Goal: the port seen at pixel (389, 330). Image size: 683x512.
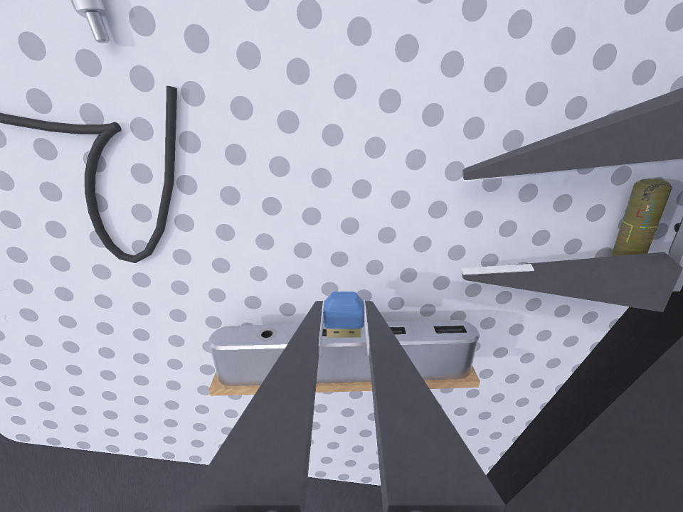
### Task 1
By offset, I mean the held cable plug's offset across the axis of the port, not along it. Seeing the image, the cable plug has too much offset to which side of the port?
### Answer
The left
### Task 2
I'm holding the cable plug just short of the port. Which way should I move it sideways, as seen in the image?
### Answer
Right.
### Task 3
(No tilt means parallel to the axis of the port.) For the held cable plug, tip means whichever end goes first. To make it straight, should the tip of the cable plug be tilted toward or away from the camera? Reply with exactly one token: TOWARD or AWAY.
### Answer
AWAY
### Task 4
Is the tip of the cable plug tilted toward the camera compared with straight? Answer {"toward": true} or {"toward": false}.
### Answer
{"toward": true}
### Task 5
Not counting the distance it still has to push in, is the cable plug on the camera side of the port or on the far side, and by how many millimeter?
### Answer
On the camera side, 16.8 mm.
